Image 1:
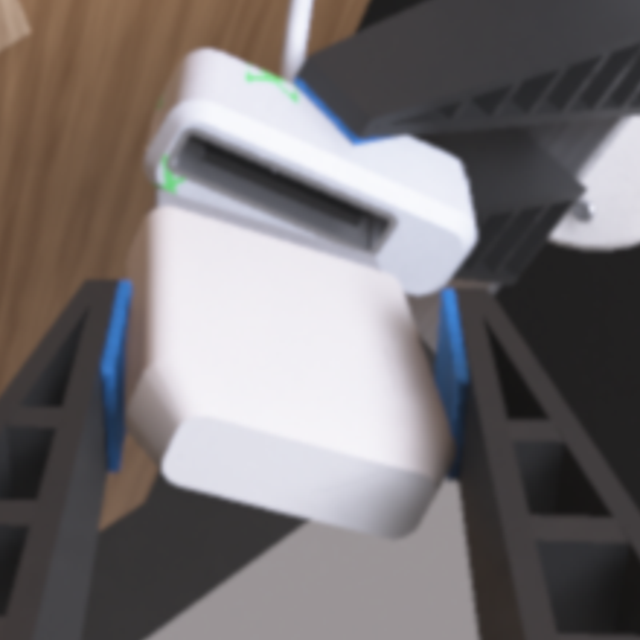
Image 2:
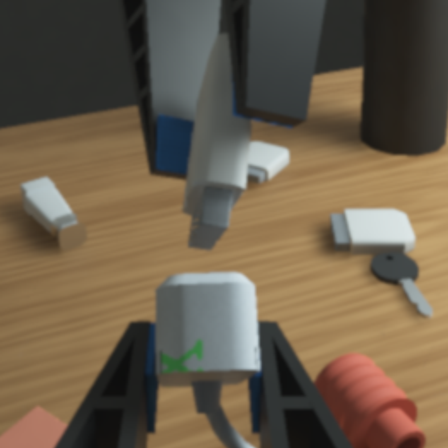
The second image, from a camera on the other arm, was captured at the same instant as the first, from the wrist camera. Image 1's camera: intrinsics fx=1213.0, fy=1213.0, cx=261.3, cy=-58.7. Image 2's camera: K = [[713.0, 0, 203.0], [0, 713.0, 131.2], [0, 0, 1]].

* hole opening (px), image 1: (282, 193)
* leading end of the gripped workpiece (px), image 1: (260, 240)
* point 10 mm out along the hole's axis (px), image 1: (280, 238)
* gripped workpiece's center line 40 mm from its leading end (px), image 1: (297, 457)
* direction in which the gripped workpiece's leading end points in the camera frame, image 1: [-0.09, -0.32, 0.94]
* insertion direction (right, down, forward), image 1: [0.05, -0.43, 0.90]
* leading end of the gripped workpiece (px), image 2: (206, 238)
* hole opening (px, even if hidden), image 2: (203, 299)
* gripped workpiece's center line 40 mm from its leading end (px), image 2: (227, 71)
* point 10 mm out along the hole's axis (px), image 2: (201, 252)
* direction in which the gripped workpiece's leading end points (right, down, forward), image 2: [-0.13, 0.94, -0.31]
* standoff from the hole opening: 13.7 mm
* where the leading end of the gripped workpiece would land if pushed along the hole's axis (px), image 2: (208, 302)
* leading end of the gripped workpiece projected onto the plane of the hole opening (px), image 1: (265, 178)
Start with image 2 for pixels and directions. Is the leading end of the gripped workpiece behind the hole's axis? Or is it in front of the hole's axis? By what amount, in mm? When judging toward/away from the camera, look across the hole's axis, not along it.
behind, 3.4 mm
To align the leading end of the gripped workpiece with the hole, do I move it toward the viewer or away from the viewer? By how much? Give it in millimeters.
toward, 3.4 mm
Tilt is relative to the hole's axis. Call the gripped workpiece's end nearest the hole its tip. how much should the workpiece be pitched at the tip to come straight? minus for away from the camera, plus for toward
+4°
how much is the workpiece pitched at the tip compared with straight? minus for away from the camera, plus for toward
-4°
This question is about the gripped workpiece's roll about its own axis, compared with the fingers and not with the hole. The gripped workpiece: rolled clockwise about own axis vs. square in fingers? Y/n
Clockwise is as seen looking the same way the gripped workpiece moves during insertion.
yes
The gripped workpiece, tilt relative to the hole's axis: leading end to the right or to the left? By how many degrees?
left, 10°
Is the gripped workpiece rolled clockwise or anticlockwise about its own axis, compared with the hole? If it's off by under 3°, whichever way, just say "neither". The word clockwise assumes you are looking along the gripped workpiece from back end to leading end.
anticlockwise
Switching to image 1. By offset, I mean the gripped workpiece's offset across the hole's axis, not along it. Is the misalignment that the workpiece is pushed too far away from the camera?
No
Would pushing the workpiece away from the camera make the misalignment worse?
No
